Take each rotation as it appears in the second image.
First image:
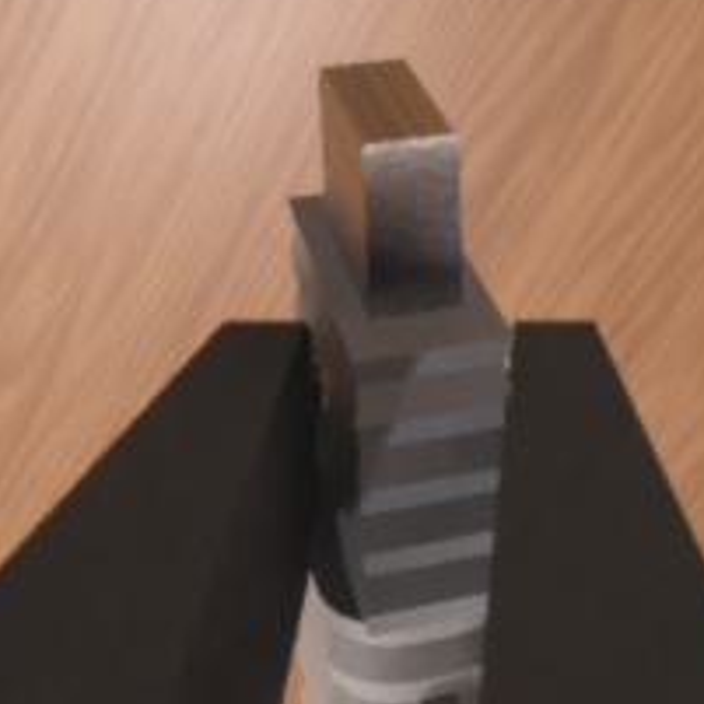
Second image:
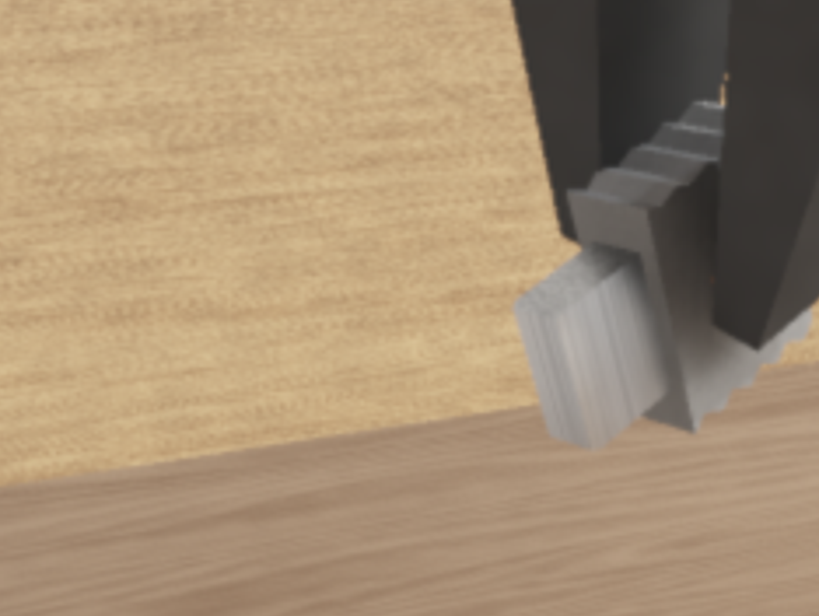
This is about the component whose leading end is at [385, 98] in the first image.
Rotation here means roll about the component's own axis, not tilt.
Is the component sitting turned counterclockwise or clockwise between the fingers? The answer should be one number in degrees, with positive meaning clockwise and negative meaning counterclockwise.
-18
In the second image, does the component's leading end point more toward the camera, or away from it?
Toward
